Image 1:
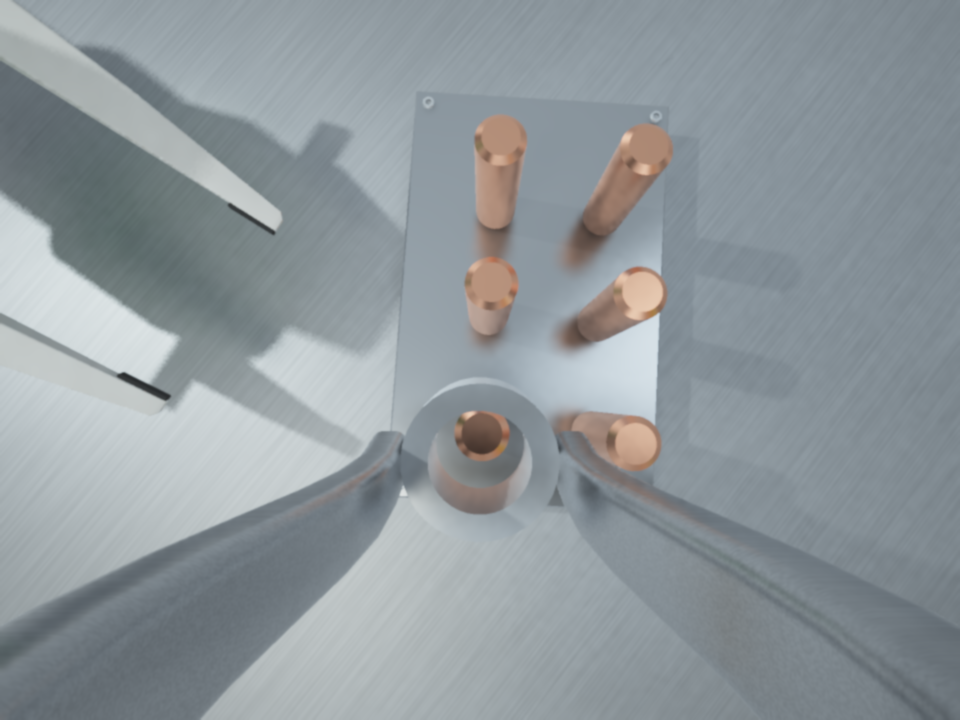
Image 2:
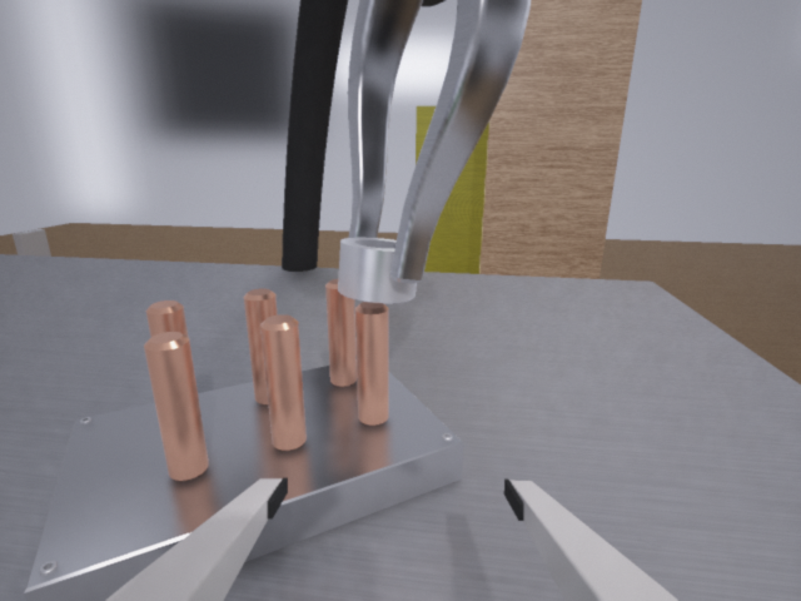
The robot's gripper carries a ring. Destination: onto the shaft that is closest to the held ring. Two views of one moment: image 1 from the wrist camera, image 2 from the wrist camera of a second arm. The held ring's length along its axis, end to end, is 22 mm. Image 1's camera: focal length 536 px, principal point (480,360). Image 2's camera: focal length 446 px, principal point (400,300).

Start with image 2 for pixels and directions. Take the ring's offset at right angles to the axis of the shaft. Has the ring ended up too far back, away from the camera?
Yes
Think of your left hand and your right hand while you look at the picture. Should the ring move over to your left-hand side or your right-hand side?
It should move over to the left-hand side.
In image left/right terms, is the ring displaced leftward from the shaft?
No
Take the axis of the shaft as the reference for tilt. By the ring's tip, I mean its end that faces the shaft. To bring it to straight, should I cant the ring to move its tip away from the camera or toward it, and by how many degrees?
Tip away from the camera, 3°
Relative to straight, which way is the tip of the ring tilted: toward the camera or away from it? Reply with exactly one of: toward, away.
toward
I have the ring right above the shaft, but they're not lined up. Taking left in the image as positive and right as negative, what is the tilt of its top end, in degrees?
-5°
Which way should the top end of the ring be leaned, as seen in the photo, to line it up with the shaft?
Left
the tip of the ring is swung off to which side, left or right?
left
